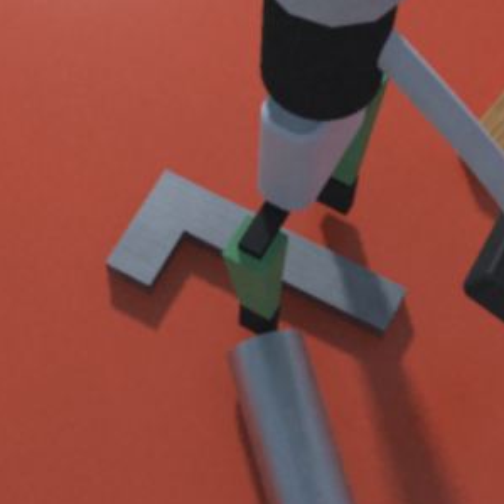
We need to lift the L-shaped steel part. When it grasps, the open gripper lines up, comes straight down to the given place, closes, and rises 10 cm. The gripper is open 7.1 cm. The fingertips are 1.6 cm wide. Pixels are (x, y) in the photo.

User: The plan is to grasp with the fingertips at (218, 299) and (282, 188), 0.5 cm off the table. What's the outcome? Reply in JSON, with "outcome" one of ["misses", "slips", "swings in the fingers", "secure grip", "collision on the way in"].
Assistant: {"outcome": "secure grip"}
